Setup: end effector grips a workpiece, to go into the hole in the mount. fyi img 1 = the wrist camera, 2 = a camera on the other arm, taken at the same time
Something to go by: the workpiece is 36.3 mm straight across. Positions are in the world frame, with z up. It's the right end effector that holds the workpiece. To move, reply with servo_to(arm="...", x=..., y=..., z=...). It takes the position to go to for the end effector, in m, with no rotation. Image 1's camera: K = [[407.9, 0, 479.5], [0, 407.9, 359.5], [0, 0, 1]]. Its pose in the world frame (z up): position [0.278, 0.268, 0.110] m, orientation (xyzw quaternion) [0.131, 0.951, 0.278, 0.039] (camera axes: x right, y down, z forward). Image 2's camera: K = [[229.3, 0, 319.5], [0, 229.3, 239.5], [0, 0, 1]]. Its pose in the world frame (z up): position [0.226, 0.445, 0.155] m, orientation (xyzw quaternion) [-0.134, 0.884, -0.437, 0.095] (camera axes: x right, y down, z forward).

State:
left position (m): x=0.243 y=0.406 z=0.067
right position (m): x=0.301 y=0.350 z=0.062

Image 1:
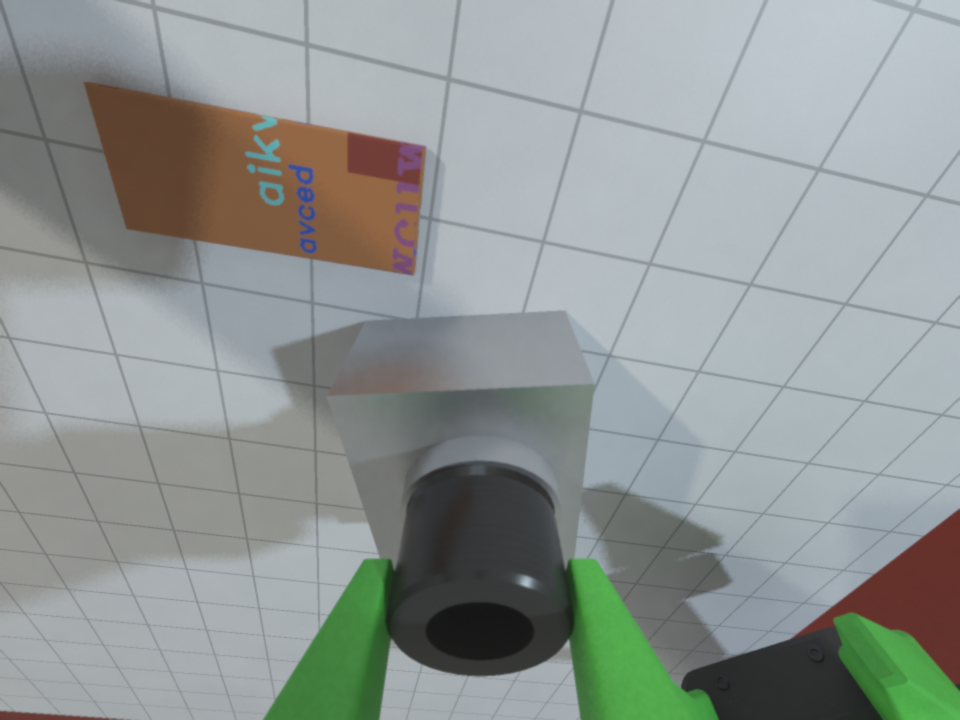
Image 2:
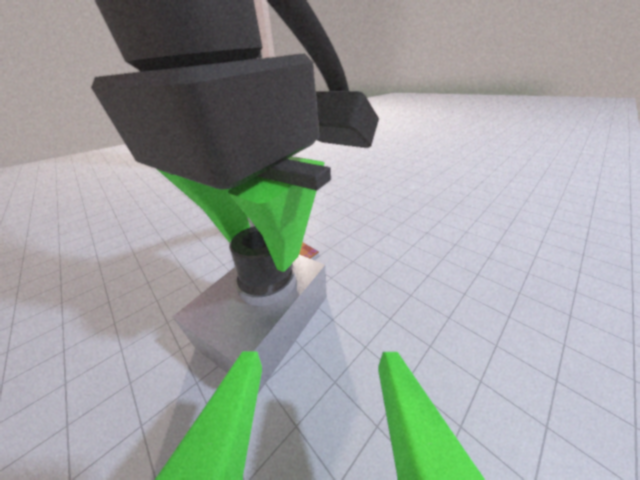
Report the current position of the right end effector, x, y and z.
x=0.301 y=0.350 z=0.062
